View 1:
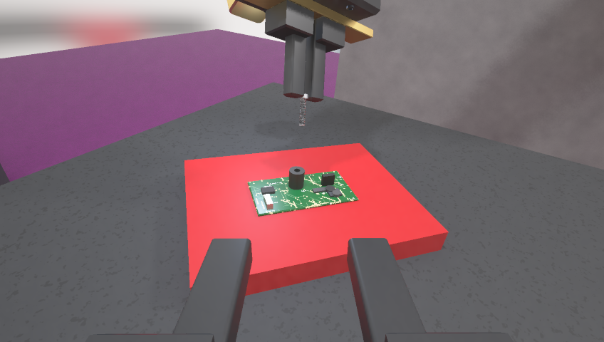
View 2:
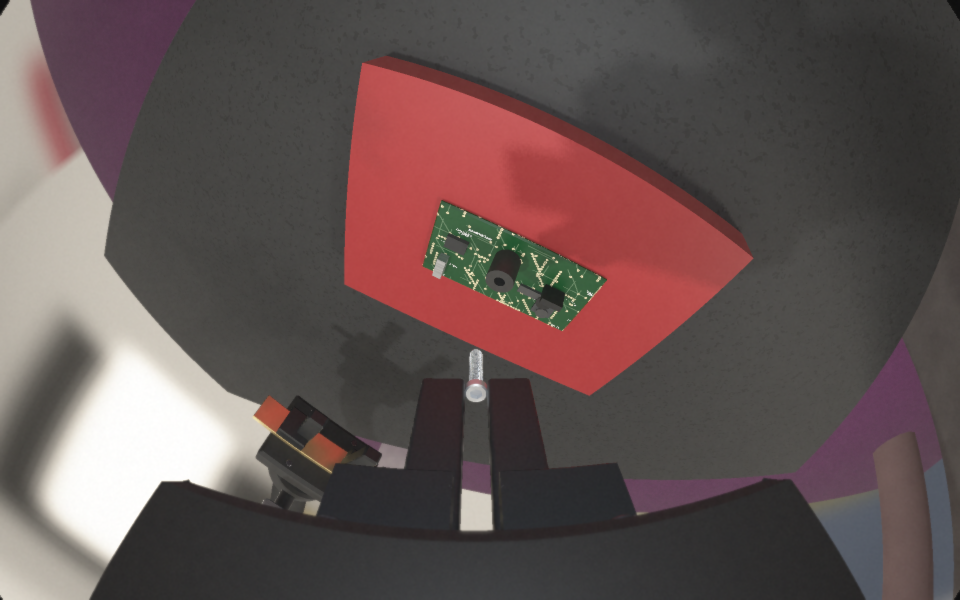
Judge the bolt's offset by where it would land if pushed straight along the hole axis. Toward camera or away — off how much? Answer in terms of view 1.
1.2 mm away from the camera.
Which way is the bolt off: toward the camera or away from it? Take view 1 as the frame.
Away from the camera, 1.2 mm.
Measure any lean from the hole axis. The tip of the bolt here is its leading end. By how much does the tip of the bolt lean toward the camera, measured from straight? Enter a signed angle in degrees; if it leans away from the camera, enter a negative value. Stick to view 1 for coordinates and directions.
29°
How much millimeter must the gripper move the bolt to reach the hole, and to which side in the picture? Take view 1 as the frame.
1.1 mm to the left
